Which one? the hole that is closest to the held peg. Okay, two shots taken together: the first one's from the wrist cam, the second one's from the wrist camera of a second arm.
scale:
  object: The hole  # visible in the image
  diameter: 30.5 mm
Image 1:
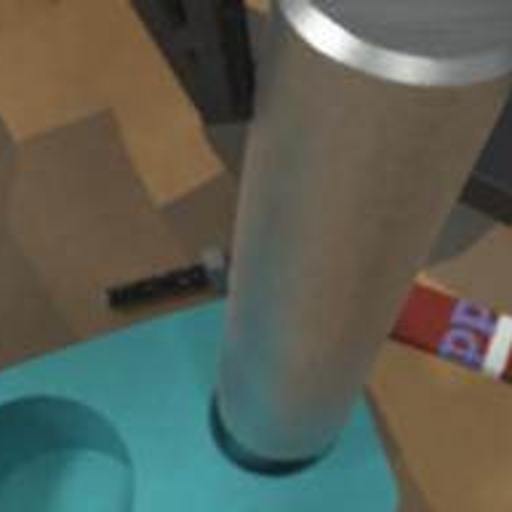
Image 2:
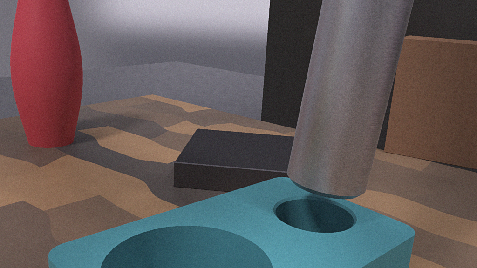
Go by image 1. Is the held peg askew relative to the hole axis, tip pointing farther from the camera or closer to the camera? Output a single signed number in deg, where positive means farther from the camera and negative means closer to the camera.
+1
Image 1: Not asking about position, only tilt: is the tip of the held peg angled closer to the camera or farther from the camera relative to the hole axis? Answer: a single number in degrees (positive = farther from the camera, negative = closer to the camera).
+1
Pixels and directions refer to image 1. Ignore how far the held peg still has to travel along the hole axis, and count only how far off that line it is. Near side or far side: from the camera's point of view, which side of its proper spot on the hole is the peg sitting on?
Near side
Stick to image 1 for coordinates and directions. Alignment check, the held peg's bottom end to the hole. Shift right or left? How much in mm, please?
2 mm left
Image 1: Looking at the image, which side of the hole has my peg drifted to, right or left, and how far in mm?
Right, 2 mm
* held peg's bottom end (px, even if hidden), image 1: (283, 400)
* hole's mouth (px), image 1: (275, 414)
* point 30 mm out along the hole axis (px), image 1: (273, 358)
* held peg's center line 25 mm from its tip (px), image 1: (297, 352)
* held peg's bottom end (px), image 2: (324, 185)
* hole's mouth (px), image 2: (314, 212)
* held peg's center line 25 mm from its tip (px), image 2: (339, 122)
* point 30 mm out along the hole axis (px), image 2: (322, 139)
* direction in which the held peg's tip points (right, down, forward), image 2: [-0.17, 0.96, 0.24]
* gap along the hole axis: 12 mm
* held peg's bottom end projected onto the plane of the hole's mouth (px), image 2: (321, 213)
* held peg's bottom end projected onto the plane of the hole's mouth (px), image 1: (284, 420)
